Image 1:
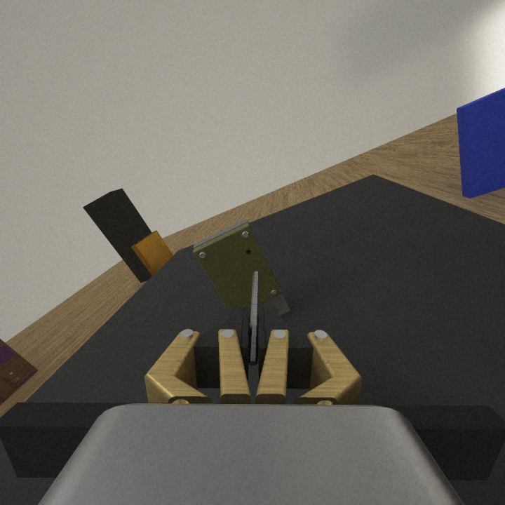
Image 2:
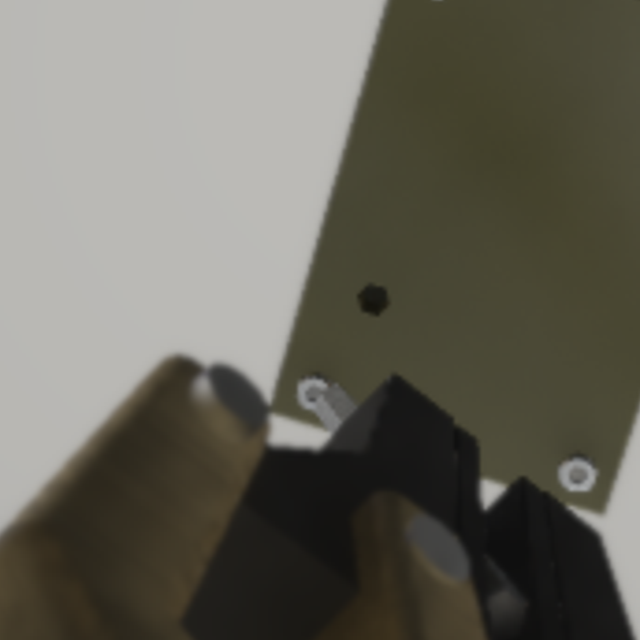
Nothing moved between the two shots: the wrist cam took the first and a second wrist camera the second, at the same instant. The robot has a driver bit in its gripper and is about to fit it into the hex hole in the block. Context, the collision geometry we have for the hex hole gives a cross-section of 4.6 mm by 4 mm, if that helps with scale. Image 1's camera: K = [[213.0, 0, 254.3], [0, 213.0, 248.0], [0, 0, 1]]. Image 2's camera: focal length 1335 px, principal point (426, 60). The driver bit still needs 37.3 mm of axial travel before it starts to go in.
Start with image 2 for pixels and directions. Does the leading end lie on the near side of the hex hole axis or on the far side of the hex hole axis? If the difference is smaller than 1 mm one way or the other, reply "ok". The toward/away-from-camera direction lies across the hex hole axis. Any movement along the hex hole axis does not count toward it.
ok
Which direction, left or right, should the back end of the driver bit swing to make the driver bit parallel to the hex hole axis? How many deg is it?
left, 16°
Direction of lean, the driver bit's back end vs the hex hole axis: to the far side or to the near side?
near side
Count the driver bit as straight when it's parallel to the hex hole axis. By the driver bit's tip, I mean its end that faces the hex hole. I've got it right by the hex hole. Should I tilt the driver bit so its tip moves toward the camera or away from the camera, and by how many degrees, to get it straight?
Tip toward the camera, 13°
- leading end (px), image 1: (256, 273)
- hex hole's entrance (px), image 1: (248, 252)
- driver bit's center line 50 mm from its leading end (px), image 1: (253, 351)
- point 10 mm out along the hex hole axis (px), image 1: (250, 256)
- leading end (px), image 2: (333, 402)
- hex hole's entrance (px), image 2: (373, 299)
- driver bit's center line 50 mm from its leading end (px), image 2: (475, 586)
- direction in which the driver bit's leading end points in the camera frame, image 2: [-0.26, -0.01, 0.96]
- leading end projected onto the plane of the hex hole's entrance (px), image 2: (372, 294)
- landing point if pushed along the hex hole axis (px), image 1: (249, 252)
